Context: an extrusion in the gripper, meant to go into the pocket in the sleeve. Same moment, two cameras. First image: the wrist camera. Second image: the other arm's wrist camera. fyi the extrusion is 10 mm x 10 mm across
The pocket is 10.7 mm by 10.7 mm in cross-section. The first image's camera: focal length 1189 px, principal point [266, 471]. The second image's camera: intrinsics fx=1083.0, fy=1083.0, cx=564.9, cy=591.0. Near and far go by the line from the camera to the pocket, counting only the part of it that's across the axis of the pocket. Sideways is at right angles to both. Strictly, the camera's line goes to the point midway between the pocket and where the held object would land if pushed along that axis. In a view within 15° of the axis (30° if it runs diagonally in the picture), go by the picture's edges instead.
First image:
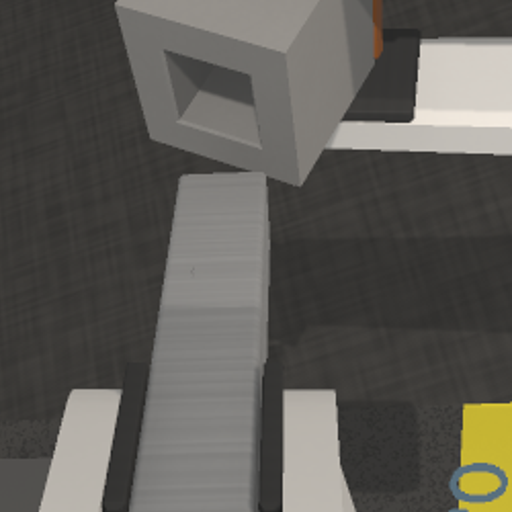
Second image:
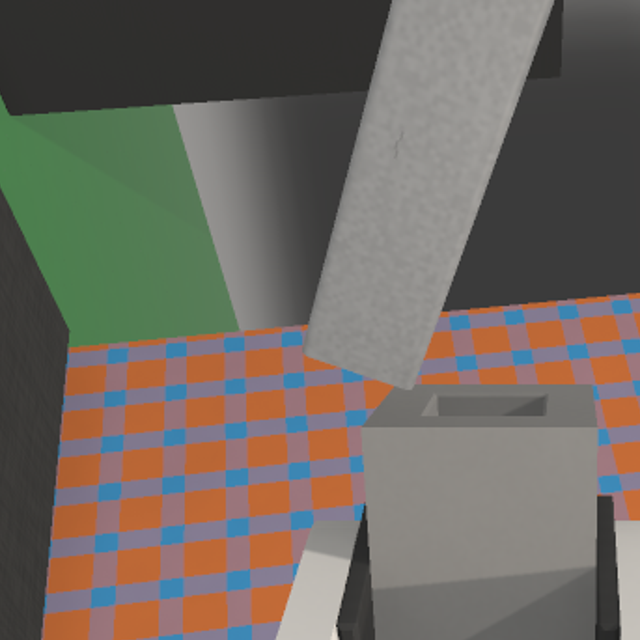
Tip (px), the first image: [225, 212]
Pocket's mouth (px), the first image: [211, 99]
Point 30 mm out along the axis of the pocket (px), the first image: [76, 303]
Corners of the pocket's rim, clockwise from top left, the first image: [162, 51], [248, 76], [259, 146], [178, 121]
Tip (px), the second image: [366, 339]
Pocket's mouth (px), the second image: [487, 404]
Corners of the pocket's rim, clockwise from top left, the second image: [437, 393], [544, 393], [542, 415], [424, 415]
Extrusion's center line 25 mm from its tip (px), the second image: [448, 77]
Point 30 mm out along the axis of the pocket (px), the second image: [478, 54]
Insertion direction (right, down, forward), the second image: [0.00, 0.93, 0.36]
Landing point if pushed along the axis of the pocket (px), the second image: [371, 411]
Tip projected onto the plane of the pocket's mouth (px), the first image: [250, 172]

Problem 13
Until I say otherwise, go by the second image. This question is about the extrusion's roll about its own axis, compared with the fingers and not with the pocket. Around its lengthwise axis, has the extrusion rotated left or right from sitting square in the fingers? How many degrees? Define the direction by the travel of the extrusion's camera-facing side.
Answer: Right, 2.6 degrees

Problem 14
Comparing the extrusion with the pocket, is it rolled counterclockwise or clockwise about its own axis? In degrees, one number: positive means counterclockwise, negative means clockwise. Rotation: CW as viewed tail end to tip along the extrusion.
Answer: 2.6

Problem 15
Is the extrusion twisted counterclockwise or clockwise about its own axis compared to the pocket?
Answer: Counterclockwise

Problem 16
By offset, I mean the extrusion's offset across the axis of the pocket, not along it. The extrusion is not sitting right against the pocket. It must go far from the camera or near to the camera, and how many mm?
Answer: Far from the camera, by 2 mm.

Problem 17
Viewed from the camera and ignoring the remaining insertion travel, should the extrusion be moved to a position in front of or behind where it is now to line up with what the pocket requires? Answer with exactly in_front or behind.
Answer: behind

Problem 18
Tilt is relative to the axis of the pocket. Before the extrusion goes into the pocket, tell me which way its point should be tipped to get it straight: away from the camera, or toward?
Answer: Toward

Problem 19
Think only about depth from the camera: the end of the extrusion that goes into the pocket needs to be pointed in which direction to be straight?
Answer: Toward the camera

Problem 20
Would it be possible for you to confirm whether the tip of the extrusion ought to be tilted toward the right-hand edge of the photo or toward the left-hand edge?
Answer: It ought to be tilted toward the right-hand edge.

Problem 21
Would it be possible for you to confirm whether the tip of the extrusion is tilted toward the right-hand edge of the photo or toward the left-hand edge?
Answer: It is tilted toward the left-hand edge.
